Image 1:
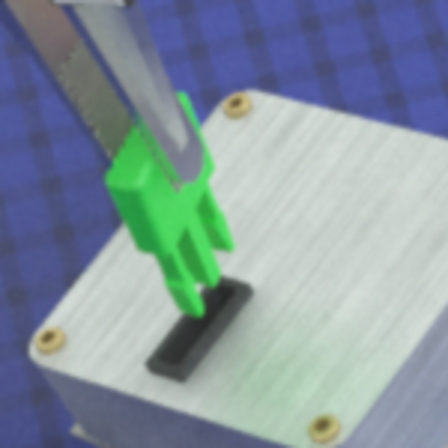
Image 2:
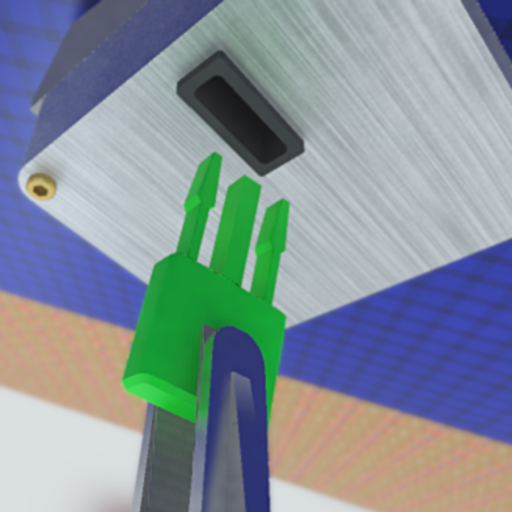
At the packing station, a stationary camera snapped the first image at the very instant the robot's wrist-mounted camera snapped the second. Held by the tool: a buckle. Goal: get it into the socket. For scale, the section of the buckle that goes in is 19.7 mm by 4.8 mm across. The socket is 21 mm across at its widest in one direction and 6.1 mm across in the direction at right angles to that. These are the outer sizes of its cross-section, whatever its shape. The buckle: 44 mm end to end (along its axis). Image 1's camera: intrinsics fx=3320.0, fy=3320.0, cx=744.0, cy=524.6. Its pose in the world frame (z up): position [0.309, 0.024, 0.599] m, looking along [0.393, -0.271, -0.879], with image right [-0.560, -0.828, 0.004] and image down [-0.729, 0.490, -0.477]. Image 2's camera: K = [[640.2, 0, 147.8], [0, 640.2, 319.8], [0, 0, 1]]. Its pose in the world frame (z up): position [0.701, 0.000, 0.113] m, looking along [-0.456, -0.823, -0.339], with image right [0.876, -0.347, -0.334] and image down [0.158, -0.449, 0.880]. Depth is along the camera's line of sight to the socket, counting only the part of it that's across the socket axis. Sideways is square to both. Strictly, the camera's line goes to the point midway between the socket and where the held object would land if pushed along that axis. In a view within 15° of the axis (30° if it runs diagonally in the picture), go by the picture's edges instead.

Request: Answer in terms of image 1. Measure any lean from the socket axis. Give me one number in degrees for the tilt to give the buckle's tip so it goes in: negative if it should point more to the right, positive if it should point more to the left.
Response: -5°
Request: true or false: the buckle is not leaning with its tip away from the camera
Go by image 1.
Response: false
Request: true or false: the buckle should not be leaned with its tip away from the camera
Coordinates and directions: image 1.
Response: true
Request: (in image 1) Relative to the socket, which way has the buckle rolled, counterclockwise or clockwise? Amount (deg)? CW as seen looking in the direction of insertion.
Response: Counterclockwise, 12°
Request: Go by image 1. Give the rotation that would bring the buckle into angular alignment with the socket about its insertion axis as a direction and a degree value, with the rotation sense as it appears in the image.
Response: clockwise 12 deg
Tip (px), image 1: (207, 278)
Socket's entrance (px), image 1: (197, 324)
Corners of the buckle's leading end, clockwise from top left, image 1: (214, 241), (236, 245), (200, 316), (178, 311)
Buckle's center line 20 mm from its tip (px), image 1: (180, 216)
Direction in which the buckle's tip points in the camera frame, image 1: [0.13, 0.54, 0.83]
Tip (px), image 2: (245, 184)
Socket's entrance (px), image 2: (242, 122)
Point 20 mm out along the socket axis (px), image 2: (240, 201)
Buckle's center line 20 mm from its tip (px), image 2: (224, 277)
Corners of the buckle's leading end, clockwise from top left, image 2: (198, 164), (214, 151), (291, 203), (272, 214)
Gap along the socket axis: 9 mm
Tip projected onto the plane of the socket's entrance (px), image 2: (245, 151)
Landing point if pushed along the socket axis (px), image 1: (225, 307)
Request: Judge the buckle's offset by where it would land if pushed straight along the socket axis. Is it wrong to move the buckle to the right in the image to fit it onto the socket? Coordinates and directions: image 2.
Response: Yes
